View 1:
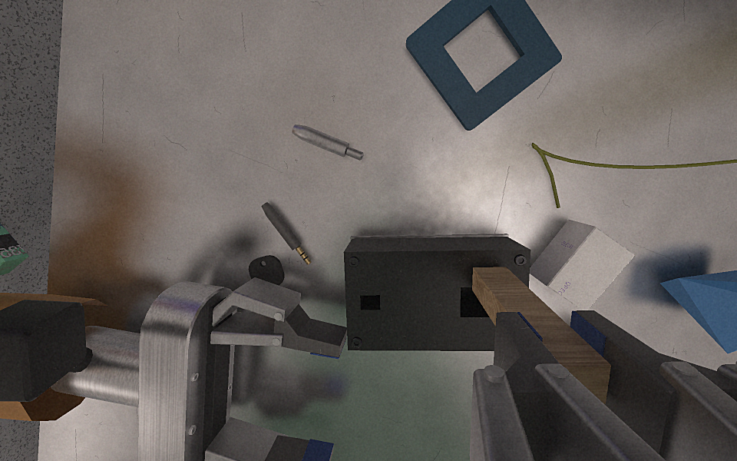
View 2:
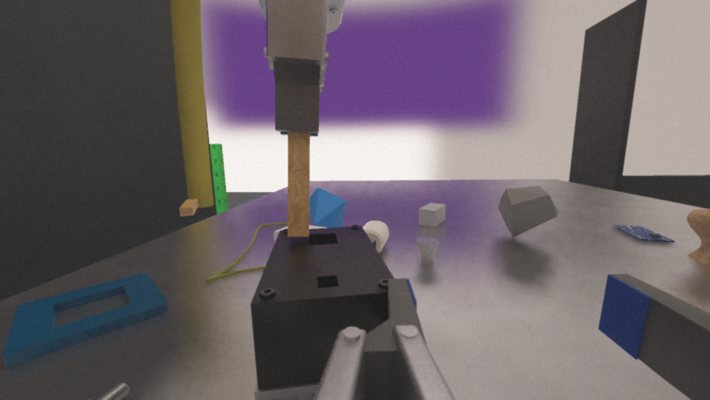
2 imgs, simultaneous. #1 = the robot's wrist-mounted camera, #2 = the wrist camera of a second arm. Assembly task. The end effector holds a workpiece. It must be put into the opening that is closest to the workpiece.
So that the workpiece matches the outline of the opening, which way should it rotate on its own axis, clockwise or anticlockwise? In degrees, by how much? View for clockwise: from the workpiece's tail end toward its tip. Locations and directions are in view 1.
0 degrees
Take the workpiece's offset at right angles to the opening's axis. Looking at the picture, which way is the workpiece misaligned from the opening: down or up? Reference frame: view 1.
Up
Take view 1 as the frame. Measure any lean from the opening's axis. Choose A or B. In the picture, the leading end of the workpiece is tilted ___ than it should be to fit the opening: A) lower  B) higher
B
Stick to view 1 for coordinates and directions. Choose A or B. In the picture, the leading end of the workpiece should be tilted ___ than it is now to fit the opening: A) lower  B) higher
A
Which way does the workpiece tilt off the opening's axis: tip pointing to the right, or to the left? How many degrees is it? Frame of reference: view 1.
left, 1 degree
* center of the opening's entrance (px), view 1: [480, 302]
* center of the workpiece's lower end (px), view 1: [488, 278]
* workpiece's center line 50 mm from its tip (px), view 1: [528, 326]
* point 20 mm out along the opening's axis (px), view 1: [491, 318]
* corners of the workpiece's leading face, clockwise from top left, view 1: [472, 267], [505, 266], [504, 289], [472, 289]
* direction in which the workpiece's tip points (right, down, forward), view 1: [0.03, -0.21, 0.98]
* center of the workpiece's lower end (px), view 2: [298, 233]
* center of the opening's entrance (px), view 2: [322, 238]
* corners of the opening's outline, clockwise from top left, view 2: [309, 234], [335, 233], [338, 243], [308, 245]
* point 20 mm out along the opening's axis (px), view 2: [321, 207]
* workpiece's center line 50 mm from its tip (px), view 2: [299, 153]
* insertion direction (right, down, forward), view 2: [0.02, 0.98, 0.18]
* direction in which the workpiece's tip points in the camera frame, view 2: [-0.03, 0.99, 0.15]
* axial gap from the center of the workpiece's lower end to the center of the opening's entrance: 4 mm
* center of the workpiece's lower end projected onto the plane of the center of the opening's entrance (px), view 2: [299, 238]
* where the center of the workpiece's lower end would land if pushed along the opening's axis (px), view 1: [486, 276]
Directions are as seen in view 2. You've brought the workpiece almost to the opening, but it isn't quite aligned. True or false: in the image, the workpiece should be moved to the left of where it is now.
False
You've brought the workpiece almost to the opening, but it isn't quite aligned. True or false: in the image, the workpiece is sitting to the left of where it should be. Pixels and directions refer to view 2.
True
